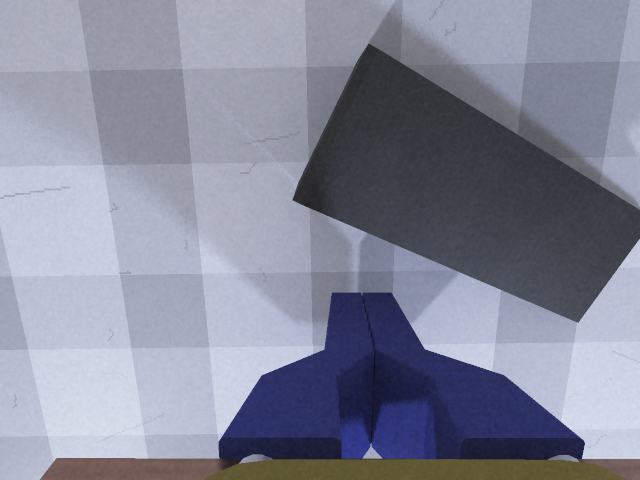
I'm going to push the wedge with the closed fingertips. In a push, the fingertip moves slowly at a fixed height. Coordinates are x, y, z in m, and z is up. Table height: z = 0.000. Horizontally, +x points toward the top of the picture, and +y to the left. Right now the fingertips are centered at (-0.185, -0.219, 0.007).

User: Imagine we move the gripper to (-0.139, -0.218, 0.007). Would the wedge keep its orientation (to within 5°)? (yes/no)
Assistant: no
